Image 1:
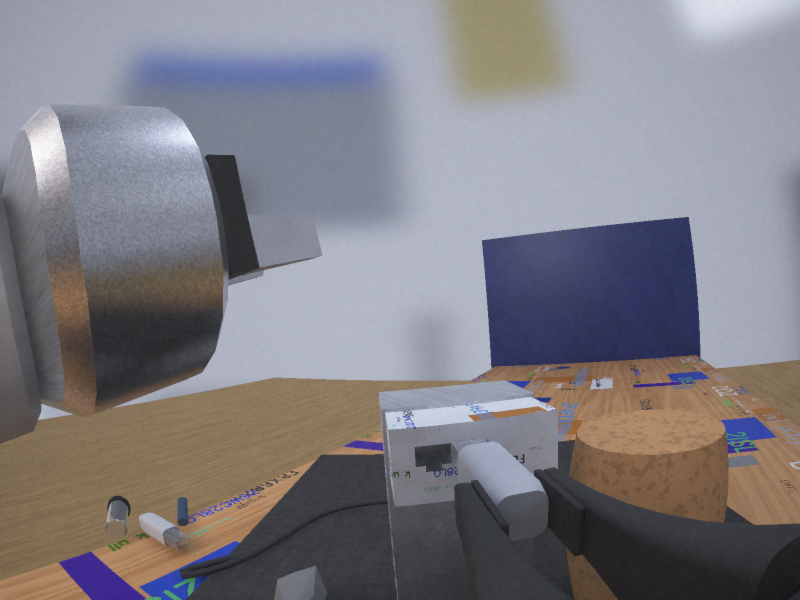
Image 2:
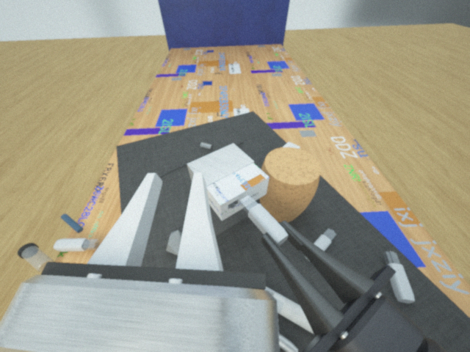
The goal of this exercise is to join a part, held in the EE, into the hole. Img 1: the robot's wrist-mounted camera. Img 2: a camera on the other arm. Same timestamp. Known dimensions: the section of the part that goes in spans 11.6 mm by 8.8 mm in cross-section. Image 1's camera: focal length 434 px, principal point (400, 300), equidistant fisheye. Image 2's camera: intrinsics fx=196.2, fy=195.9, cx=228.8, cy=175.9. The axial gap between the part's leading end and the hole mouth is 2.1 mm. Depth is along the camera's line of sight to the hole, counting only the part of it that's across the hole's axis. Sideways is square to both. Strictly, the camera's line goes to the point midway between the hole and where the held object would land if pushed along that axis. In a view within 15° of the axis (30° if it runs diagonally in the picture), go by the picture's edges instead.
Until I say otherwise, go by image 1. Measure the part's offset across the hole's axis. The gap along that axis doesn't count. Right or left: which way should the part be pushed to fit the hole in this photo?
It should be pushed to the left.
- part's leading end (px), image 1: (469, 449)
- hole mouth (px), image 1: (433, 455)
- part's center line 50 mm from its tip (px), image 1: (519, 513)
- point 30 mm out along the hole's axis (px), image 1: (450, 489)
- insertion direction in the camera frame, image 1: [-0.08, 0.04, 1.00]
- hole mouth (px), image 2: (233, 204)
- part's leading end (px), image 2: (244, 199)
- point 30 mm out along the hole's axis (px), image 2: (252, 227)
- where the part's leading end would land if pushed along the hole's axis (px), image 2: (242, 197)
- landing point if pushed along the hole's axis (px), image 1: (467, 447)
